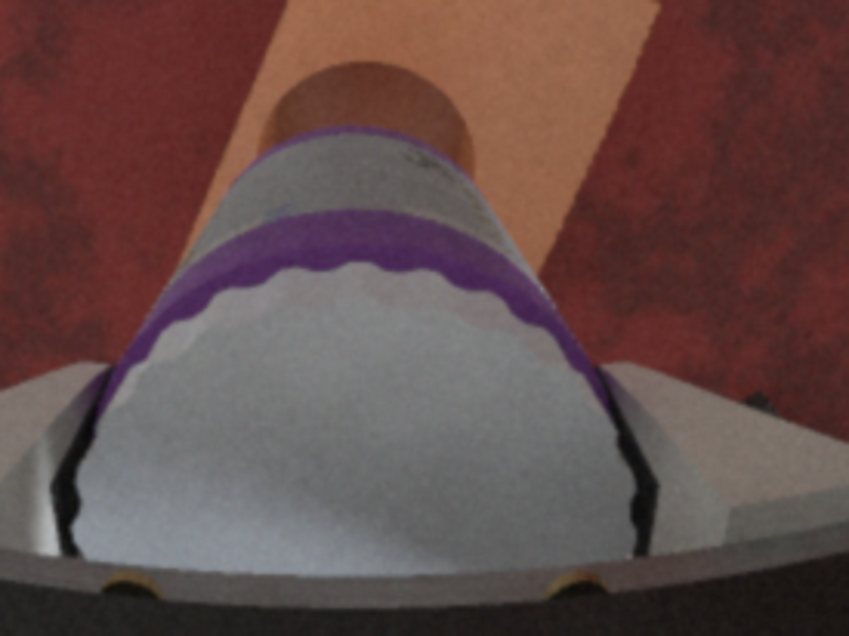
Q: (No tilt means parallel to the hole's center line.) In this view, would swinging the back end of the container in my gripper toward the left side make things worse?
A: No

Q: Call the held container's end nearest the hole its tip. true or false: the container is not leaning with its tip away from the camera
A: false
